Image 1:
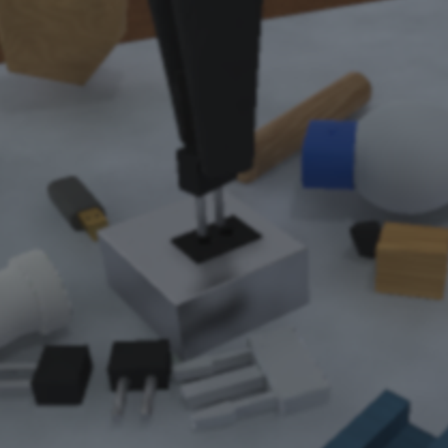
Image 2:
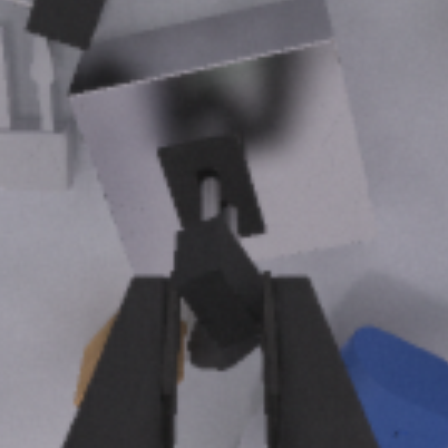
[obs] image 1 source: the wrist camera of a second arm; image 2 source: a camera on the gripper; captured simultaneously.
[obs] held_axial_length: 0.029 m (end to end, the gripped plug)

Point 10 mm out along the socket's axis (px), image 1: x=213, y=208
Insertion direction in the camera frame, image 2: [0.01, -0.41, 0.91]
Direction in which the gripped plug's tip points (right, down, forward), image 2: [0.00, -0.45, 0.89]
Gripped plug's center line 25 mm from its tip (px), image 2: x=220, y=292
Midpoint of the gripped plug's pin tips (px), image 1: x=211, y=228
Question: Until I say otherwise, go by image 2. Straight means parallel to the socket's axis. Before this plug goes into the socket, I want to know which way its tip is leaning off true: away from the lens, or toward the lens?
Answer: Toward the lens
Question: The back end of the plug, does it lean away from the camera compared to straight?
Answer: Yes
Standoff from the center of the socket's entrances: 2.2 mm
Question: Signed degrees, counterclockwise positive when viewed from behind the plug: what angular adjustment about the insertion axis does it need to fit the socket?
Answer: -14
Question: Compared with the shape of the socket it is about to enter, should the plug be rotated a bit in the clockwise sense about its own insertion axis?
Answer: Yes
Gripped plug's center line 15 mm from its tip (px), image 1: x=208, y=186
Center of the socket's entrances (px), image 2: x=212, y=195
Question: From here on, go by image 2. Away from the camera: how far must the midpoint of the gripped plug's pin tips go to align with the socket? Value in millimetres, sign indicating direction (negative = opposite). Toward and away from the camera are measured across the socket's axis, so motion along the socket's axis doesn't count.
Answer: +1.0
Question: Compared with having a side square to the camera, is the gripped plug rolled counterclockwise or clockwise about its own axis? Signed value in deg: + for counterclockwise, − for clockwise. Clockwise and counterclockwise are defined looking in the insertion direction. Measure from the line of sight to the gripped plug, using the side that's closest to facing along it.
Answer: +28
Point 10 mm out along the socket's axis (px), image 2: x=211, y=227
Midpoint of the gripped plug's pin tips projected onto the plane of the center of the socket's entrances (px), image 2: x=220, y=191
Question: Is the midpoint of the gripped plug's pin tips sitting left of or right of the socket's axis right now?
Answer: Right
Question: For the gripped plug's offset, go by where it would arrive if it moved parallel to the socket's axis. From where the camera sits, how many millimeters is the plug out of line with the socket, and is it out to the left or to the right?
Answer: 1.6 mm, to the right
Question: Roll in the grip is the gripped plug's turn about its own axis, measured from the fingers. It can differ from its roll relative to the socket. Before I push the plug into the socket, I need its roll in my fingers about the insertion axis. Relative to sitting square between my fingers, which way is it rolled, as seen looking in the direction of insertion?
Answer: Counterclockwise
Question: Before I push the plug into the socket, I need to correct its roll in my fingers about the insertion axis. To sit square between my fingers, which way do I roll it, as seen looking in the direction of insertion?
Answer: Clockwise
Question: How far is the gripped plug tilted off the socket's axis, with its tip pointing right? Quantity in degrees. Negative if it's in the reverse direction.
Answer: -1
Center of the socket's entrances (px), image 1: x=216, y=235
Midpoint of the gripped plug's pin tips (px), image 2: x=220, y=198
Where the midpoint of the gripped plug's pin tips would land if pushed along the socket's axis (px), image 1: x=211, y=234
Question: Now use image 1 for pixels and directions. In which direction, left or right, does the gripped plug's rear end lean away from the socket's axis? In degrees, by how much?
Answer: Right, 2°
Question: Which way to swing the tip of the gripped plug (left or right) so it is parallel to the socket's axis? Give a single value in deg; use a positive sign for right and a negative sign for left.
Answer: +2
